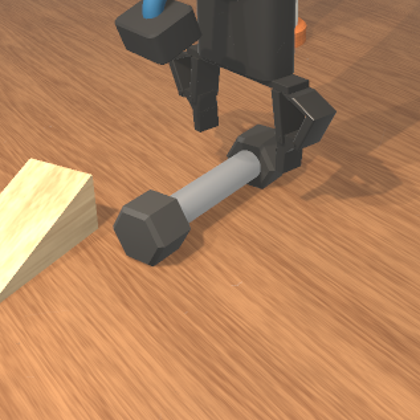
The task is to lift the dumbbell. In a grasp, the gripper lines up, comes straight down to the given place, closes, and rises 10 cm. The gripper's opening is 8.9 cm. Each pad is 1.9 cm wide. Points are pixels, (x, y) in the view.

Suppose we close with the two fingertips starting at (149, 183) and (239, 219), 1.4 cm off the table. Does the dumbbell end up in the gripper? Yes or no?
Yes
